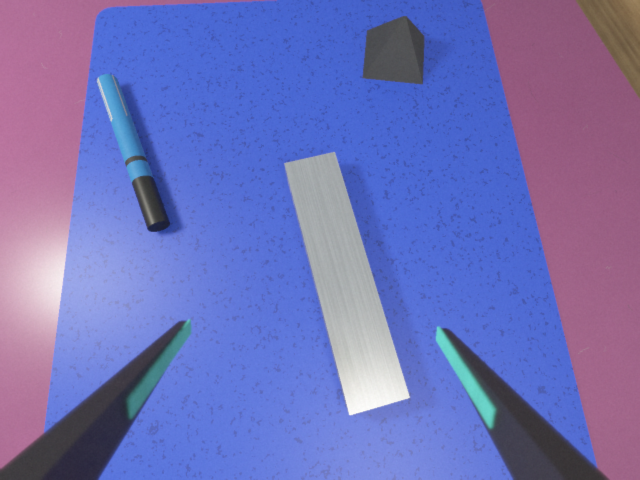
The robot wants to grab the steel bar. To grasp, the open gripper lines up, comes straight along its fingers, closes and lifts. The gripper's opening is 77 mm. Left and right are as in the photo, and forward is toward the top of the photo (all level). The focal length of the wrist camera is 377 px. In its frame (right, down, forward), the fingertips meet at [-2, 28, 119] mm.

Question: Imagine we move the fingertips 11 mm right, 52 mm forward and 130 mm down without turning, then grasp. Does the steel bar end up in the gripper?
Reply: No.

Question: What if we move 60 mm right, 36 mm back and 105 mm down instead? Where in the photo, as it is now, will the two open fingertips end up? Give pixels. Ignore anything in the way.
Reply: [352, 406] and [490, 409]

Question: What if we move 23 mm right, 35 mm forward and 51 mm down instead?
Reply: [280, 256] and [443, 261]

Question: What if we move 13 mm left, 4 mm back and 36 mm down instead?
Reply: [184, 341] and [376, 347]

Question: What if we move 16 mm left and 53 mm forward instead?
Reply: [160, 172] and [377, 179]

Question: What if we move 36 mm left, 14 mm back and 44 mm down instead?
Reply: [133, 366] and [320, 372]

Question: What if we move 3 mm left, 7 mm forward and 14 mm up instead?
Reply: [168, 298] and [440, 306]

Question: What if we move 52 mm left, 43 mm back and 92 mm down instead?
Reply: [136, 422] and [286, 426]

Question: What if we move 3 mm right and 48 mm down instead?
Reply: [233, 333] and [409, 338]
